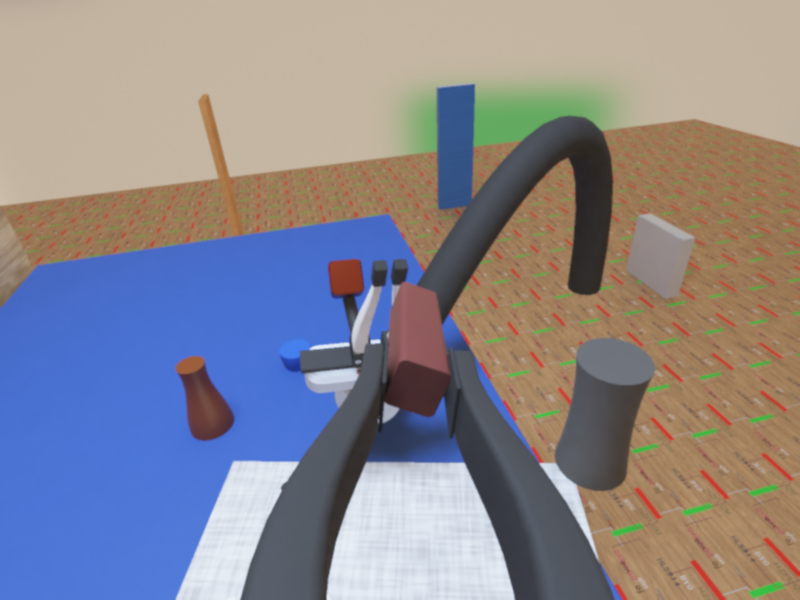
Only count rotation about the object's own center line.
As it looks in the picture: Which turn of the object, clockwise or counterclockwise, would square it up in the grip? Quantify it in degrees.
Counterclockwise, 16 degrees
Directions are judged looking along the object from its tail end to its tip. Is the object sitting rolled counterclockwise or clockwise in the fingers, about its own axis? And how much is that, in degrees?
Clockwise, 16 degrees
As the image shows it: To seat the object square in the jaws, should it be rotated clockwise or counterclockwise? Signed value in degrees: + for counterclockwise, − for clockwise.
16
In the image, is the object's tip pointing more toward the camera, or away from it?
Away
